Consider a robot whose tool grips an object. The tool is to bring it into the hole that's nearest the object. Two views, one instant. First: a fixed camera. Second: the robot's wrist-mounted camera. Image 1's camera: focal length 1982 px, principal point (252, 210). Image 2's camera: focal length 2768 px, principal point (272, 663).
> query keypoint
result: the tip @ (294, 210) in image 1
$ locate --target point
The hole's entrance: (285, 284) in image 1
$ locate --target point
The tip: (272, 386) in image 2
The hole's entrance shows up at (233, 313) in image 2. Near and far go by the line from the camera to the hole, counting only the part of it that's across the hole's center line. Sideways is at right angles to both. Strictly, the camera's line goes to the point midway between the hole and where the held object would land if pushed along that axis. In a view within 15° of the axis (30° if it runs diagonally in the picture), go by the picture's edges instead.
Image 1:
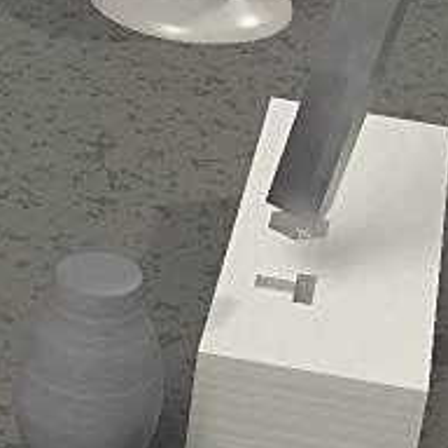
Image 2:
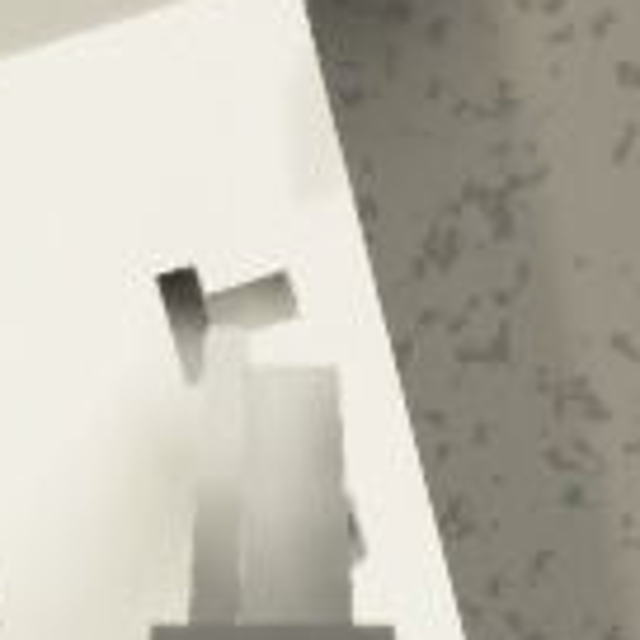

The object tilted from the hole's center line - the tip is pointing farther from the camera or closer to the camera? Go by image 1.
Farther
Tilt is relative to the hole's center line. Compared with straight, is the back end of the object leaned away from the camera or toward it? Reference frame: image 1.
Toward the camera
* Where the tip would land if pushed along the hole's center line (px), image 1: (282, 286)
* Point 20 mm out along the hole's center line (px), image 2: (277, 411)
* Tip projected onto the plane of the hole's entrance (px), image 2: (234, 303)
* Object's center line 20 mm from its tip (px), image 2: (272, 479)
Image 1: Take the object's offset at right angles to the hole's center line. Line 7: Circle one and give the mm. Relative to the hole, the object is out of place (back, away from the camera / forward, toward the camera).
Forward, toward the camera, 0.9 mm
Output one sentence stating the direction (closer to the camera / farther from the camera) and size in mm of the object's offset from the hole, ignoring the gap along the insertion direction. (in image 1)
The object is 0.9 mm closer to the camera.
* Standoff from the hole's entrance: 17.3 mm
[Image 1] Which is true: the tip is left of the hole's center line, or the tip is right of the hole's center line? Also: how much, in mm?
0.4 mm left
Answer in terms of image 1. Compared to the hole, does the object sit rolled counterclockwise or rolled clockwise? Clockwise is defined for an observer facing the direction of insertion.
Clockwise
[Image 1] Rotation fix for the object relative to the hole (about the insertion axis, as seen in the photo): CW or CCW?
CCW
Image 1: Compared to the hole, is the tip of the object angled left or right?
Left.
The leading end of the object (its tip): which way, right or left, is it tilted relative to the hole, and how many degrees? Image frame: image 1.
Left, 10°
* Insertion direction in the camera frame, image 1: [-0.12, 0.87, 0.48]
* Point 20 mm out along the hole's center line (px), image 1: (298, 196)
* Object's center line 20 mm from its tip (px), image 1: (324, 129)
